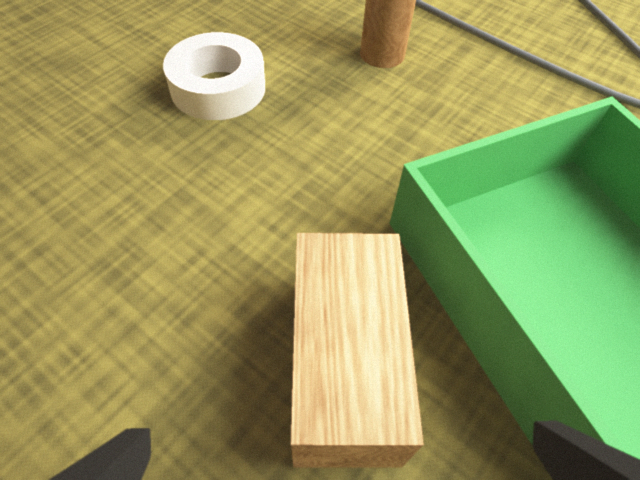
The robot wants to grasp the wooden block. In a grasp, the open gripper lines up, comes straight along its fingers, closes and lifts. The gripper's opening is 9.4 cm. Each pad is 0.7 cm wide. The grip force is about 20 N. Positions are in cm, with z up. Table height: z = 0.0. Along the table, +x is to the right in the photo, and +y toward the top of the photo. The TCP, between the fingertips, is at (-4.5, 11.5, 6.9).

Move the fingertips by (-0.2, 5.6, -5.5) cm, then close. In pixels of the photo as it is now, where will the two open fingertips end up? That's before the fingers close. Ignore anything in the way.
(209, 322) and (441, 320)

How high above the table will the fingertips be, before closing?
1.4 cm

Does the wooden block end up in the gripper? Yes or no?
Yes

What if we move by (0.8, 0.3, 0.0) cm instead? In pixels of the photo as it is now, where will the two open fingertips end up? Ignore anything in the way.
(185, 430) and (561, 423)
